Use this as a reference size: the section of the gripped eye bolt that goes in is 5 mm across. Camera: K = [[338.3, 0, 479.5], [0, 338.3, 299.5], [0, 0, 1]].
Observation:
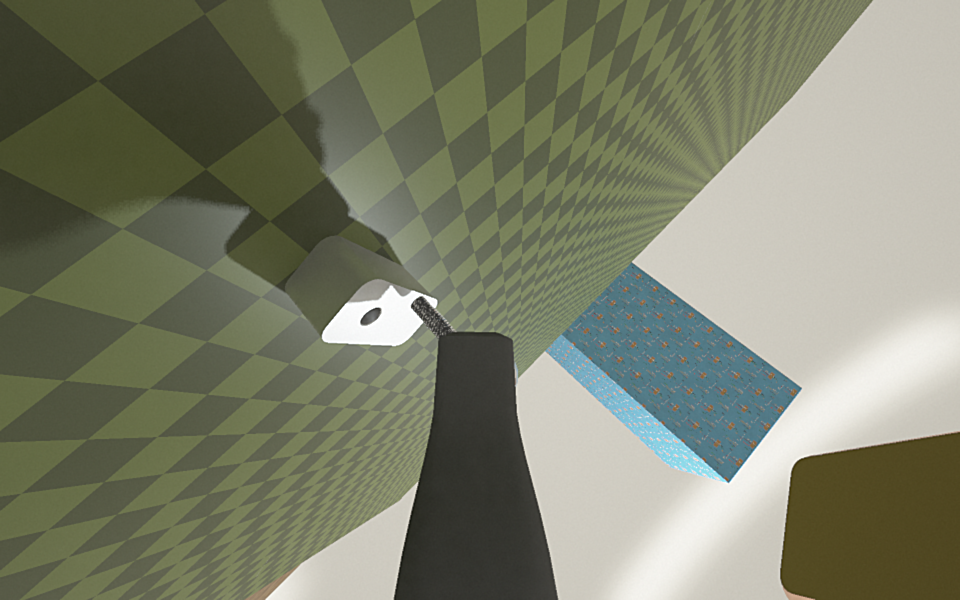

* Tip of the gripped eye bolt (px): [416, 301]
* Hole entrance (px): [371, 316]
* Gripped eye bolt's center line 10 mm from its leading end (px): [441, 328]
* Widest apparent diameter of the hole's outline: 25 px
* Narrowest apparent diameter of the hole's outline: 12 px
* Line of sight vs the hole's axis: 61 degrees
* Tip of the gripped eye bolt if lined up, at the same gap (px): [378, 324]
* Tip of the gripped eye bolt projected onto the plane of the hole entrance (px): [410, 294]
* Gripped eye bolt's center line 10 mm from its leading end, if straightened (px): [441, 327]
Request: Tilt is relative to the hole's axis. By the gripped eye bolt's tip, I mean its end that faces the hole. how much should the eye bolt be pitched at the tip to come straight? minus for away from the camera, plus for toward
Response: -4°
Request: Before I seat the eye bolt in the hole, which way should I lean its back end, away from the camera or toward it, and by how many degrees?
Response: Toward the camera, by 4 degrees.
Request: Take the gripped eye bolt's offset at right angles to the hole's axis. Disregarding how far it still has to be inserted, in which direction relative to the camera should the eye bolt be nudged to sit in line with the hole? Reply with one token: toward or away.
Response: toward
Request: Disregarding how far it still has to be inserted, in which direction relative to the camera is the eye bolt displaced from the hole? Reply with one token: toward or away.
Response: away
